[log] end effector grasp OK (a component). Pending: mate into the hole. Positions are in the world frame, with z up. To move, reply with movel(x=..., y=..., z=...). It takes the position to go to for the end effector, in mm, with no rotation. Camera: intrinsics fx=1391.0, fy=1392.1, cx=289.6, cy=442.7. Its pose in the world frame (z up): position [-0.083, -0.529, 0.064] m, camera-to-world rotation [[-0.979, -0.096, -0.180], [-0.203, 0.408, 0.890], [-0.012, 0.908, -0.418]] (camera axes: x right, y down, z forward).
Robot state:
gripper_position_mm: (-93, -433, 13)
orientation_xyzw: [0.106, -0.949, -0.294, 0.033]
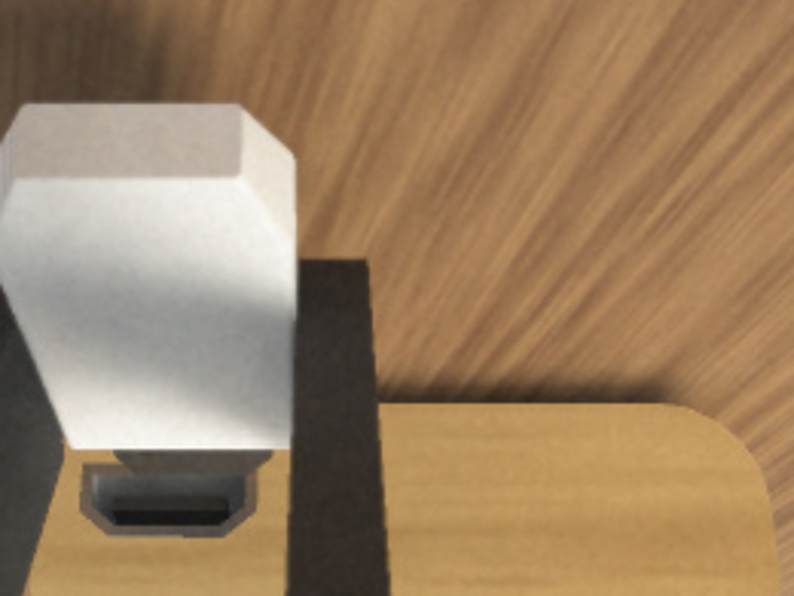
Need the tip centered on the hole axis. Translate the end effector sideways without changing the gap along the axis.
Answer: movel(x=-90, y=-432, z=13)
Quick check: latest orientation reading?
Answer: [0.106, -0.949, -0.294, 0.033]
